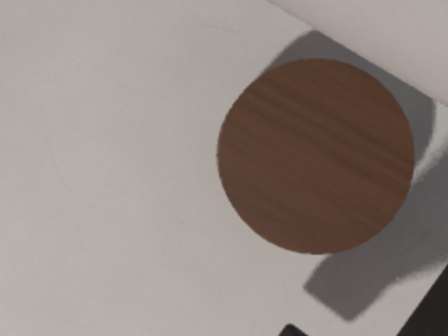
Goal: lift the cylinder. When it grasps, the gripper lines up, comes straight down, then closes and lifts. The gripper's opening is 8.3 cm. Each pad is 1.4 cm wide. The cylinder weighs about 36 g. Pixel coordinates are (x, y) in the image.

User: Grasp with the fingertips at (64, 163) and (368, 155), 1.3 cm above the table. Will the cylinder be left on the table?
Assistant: Yes
